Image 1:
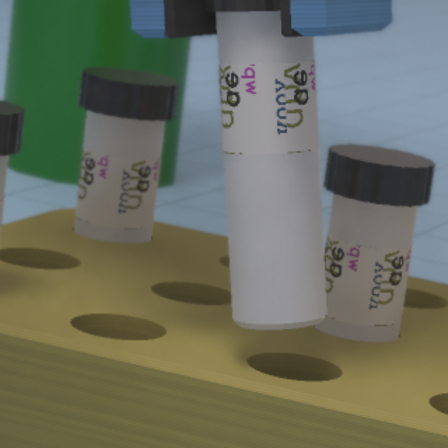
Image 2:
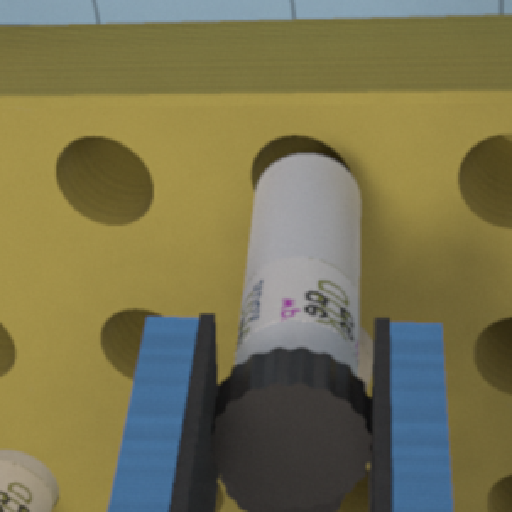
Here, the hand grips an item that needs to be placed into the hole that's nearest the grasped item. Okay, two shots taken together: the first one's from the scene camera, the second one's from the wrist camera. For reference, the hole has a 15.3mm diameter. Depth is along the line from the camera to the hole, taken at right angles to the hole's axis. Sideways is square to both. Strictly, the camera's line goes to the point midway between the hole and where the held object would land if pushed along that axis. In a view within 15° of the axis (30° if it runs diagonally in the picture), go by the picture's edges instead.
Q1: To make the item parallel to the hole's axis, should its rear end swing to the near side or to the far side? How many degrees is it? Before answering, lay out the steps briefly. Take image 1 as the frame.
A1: If it were straight, the item would be seen about 75° from end-on
It's seen about 80° from end-on
Its rear end leans 80 - 75 = 5° to the far side, so its tip points to the near side
So: 5° to the near side

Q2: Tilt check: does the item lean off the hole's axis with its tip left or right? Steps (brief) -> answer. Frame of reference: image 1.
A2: Tip at [280, 321]
30 mm back along its center line: [270, 131]
If it were straight, that would be at [305, 135]
The difference has a component of 35.7 px left
At about 6.56 px/mm, that's 35.7 / 6.56 = 5.4 mm
Its rear end leans asin(5.4 / 30) = 10° that way, so its tip points right
So: Right

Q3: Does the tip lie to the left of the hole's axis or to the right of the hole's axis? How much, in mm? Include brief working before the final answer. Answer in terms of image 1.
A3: Tip at [280, 321], hole at [294, 366]
Gap along the axis ≈ 7.2 mm
Pushed straight in, it lands at [274, 365]
Its miss has a component of 20.7 px left
Scale that way ≈ 6.37 px/mm
Offset = 20.7 / 6.37 = 3.2 mm
So: 3.2 mm left
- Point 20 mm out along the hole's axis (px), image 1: [311, 245]
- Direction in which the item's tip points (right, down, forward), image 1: [0.02, 0.98, 0.18]
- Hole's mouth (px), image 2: [302, 182]
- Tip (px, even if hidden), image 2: [308, 196]
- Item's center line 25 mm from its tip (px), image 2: [301, 296]
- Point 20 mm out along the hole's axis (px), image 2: [267, 256]
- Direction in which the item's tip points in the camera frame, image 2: [0.00, -0.62, 0.78]
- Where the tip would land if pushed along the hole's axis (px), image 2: [319, 171]

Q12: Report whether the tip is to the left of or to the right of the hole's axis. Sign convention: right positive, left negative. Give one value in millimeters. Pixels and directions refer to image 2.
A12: 1.6
